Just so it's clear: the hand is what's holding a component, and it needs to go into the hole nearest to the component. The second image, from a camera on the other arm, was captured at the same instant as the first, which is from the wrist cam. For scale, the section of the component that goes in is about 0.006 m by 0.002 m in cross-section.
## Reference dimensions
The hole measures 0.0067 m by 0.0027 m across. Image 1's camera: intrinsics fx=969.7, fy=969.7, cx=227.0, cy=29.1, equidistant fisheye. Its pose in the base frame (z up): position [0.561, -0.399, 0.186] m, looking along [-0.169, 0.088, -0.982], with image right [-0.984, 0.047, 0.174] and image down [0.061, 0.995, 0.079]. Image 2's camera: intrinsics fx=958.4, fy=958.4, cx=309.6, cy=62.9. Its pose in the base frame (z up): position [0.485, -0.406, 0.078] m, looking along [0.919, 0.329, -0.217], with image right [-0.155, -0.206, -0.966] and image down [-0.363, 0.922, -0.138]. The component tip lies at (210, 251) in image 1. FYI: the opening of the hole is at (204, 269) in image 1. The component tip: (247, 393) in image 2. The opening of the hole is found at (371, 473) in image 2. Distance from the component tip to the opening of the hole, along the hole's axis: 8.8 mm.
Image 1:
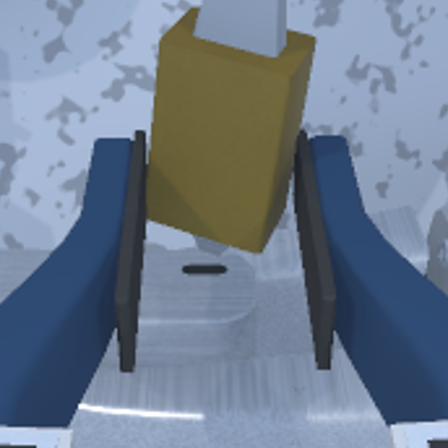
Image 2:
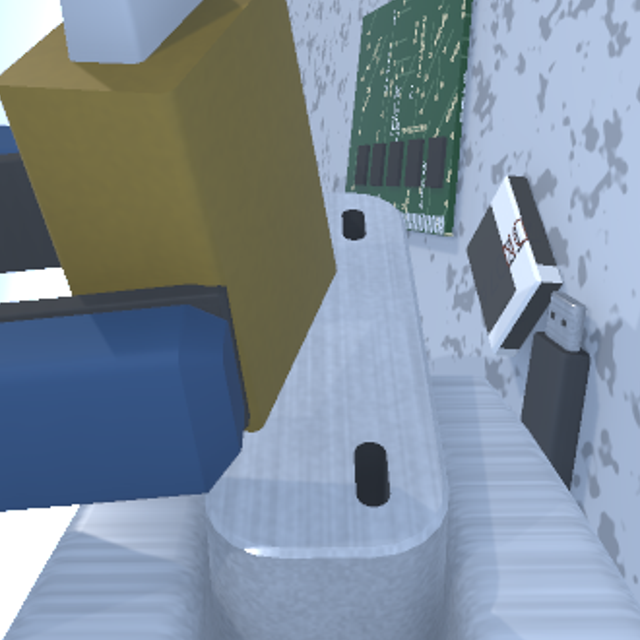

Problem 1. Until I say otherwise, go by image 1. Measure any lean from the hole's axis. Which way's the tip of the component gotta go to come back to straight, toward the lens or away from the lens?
Toward

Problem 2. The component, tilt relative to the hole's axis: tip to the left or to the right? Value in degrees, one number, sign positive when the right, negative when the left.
-6.6

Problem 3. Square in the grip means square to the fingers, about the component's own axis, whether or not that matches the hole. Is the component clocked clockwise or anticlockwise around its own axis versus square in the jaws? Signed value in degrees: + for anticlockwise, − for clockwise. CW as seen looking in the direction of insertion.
-20.8

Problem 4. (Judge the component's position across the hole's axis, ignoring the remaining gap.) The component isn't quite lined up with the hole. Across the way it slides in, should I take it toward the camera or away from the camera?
away

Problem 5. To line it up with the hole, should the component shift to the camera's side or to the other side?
the other side

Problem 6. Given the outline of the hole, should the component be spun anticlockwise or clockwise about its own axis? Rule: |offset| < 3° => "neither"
anticlockwise
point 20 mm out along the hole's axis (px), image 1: (203, 145)
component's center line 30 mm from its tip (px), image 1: (238, 52)
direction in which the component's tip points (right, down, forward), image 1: [-0.12, 0.89, 0.43]
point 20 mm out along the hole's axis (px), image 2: (373, 259)
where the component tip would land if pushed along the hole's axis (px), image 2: (251, 482)
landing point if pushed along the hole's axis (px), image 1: (210, 305)
